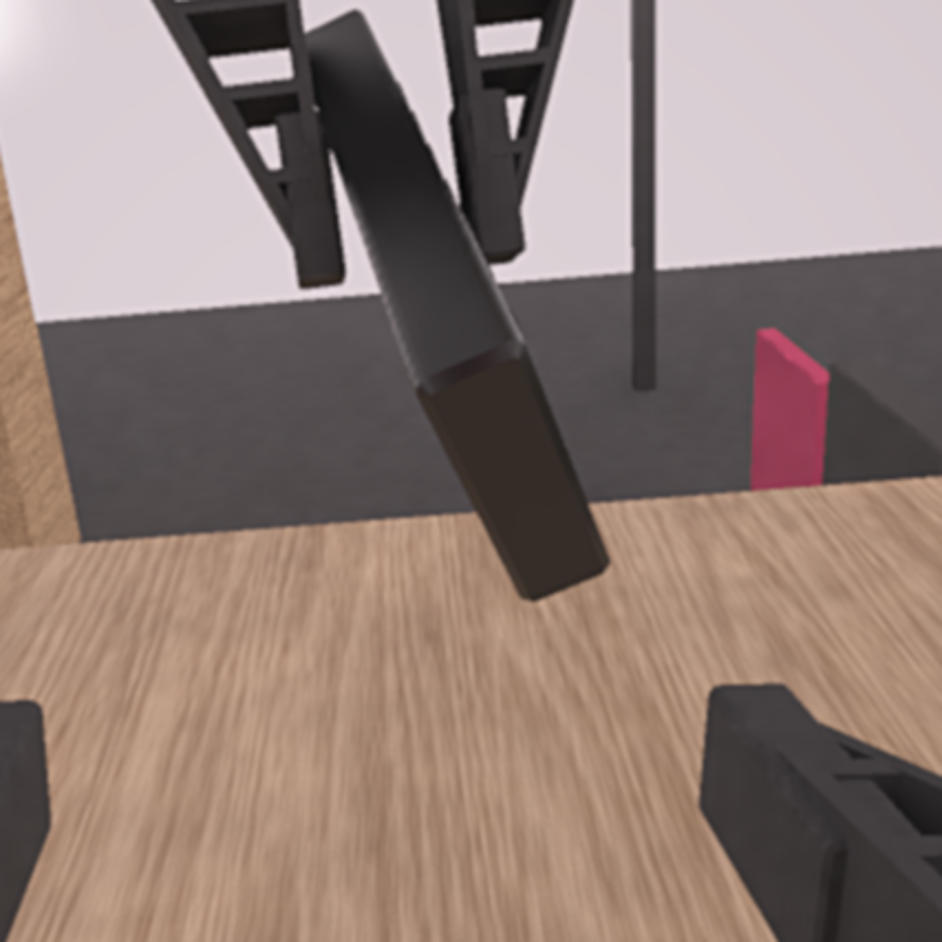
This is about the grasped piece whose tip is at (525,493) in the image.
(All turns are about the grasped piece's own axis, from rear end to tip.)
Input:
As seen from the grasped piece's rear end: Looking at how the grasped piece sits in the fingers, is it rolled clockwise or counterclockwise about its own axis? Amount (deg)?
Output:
clockwise, 18 deg
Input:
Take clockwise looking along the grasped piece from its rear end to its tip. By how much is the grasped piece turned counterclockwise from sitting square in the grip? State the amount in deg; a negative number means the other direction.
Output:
-18
